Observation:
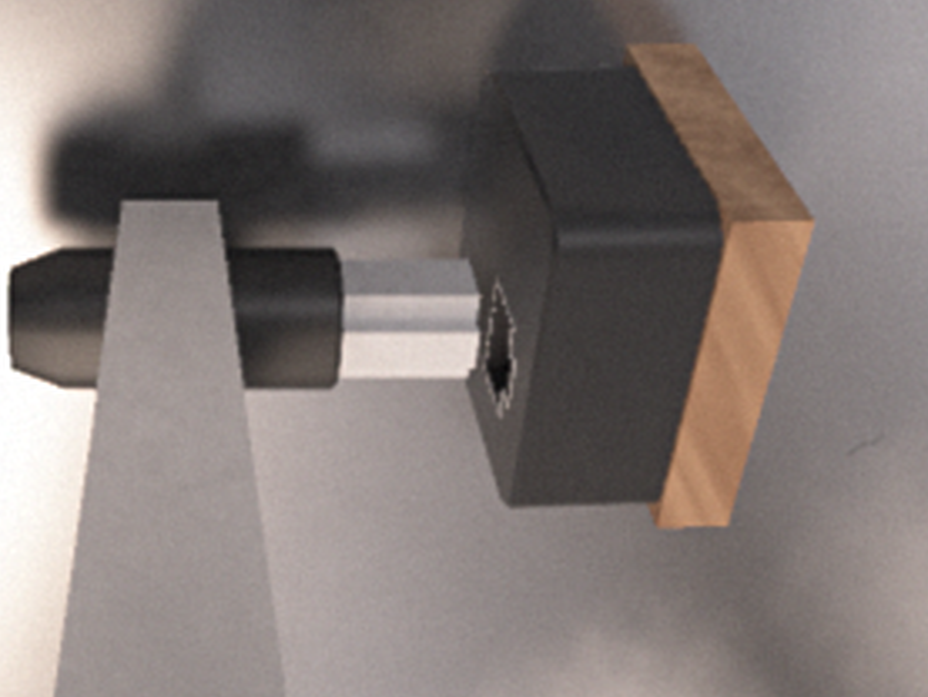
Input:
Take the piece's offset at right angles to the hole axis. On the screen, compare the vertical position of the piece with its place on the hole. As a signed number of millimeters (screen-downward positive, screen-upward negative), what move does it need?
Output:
+3.2 mm
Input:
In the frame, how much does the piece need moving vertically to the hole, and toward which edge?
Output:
3.2 mm, toward the bottom edge
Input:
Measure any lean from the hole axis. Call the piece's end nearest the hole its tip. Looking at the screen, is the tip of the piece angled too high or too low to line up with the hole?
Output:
Too low
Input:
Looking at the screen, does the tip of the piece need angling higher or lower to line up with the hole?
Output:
Higher
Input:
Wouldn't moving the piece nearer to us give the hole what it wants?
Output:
Yes
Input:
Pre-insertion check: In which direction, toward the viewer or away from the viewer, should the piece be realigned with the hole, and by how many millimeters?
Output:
Toward the viewer, 6.4 mm
